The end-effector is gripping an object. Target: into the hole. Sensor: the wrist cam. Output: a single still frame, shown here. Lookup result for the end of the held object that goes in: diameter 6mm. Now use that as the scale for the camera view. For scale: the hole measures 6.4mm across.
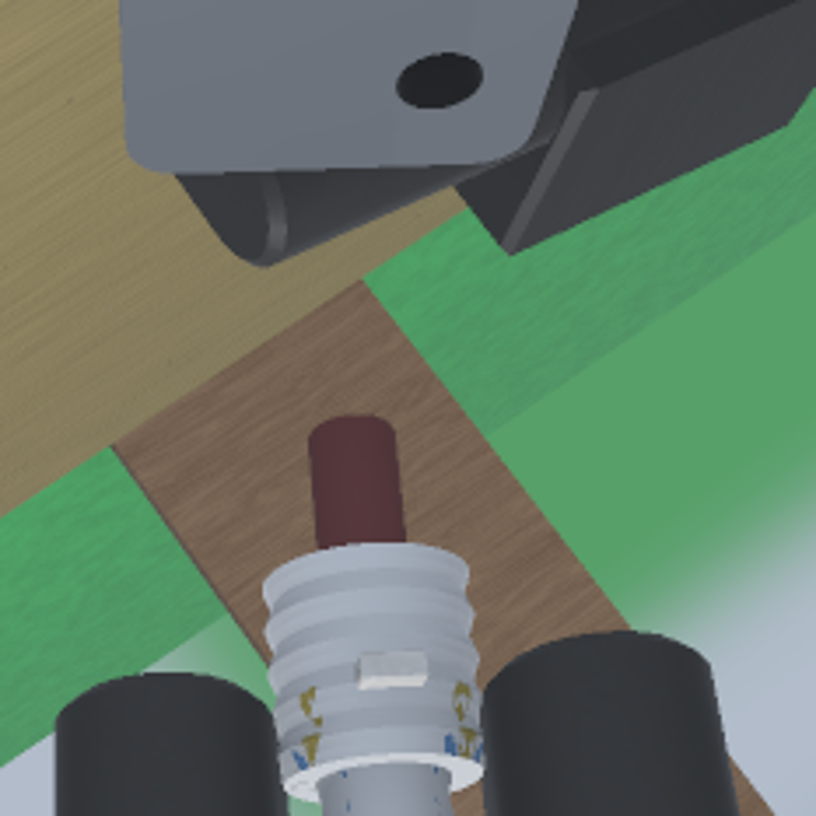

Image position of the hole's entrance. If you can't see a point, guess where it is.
x=439, y=81
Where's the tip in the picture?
x=351, y=433
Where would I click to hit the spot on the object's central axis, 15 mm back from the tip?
x=370, y=640
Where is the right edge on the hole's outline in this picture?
x=483, y=75
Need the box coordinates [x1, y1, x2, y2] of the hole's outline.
[395, 53, 483, 109]
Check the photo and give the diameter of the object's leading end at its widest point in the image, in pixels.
88 px
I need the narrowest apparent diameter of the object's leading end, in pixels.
39 px
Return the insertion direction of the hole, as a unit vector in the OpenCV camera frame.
[-0.05, -0.94, 0.32]
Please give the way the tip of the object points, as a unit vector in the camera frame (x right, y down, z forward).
[-0.05, -0.94, 0.34]
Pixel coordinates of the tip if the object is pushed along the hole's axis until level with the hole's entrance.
x=320, y=100
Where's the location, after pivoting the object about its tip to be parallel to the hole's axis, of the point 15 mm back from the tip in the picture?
x=370, y=642
